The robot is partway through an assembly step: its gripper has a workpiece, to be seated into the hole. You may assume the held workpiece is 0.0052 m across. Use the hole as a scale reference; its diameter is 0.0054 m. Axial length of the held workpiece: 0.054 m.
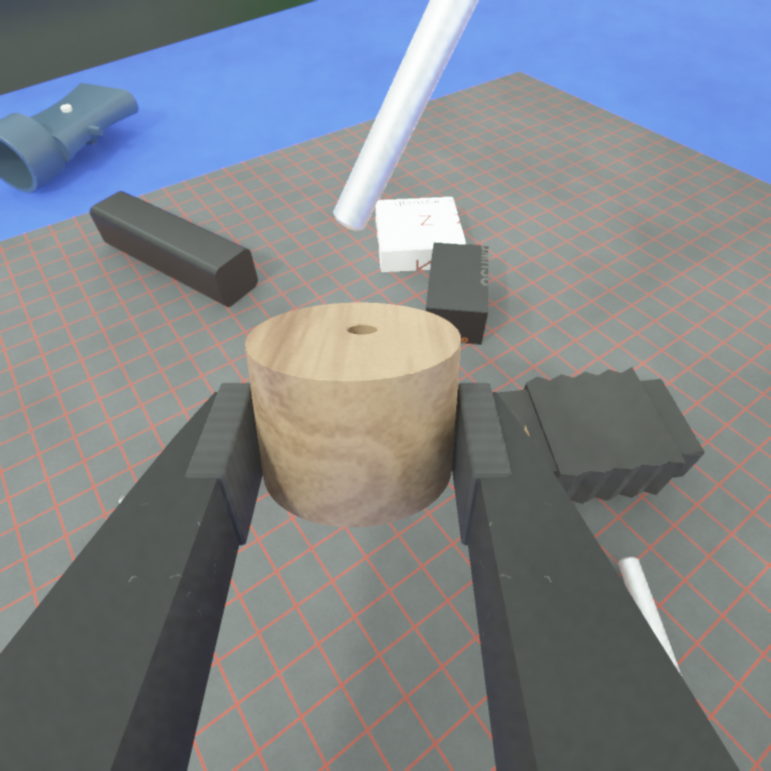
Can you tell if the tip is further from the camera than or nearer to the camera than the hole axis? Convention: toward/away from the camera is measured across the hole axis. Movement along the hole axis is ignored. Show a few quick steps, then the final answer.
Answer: Tip at (347, 223), hole at (362, 328)
Gap along the axis ≈ 19.1 mm
Pushed straight in, it lands at (351, 341)
Its miss has a component of 12.7 px nearer to the camera
Scale that way ≈ 2.06 px/mm
Offset = 12.7 / 2.06 = 6.2 mm
=> nearer
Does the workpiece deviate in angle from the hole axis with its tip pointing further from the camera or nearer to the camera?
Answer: further
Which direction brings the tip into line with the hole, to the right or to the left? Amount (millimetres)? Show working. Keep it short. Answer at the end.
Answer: Tip at (347, 223), hole at (362, 328)
Gap along the axis ≈ 19.1 mm
Pushed straight in, it lands at (351, 341)
Its miss has a component of 11.2 px to the left
Scale that way ≈ 5.77 px/mm
Offset = 11.2 / 5.77 = 1.9 mm
=> 1.9 mm right
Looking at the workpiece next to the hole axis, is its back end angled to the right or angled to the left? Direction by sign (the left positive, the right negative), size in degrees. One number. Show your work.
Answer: Tip at (347, 223)
20 mm back along its center line: (412, 87)
If it were straight, that would be at (341, 67)
The difference has a component of 69.5 px to the right
At about 7.55 px/mm, that's 69.5 / 7.55 = 9.2 mm
Its back end leans asin(9.2 / 20) = 27° that way, so its tip points to the left
=> -27
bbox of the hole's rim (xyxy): [347, 323, 377, 334]
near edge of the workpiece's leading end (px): (346, 227)
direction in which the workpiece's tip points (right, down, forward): [-0.47, 0.74, 0.49]
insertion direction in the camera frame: [0.00, 0.89, 0.45]
